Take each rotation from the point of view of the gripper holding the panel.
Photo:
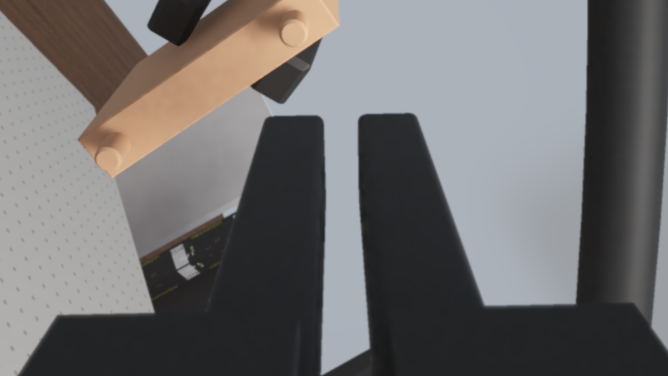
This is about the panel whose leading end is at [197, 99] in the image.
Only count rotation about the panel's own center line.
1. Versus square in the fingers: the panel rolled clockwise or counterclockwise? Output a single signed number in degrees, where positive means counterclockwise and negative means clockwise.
23.8
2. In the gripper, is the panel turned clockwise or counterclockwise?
Counterclockwise
